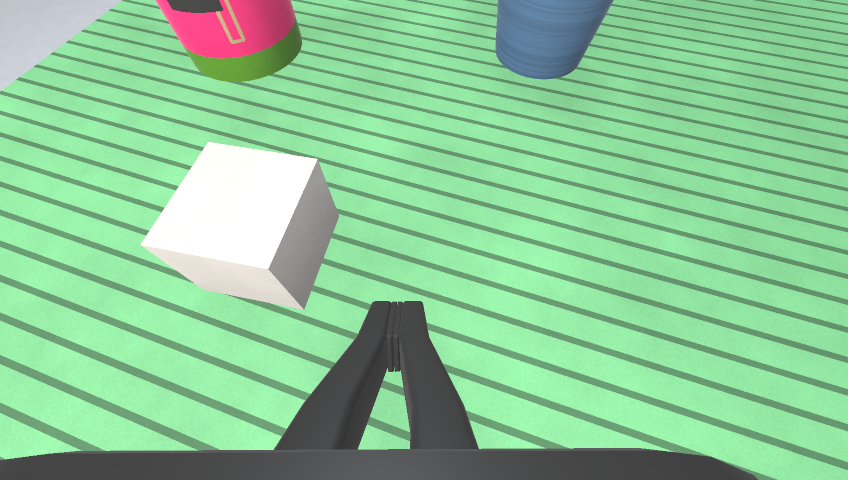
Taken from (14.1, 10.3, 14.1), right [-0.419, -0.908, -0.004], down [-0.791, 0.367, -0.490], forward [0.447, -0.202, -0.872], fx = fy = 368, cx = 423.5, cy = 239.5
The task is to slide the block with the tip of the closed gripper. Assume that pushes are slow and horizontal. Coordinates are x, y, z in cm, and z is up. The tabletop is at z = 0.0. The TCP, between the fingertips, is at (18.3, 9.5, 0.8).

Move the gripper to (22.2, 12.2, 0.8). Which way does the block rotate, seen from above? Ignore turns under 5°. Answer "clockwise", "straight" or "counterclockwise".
straight
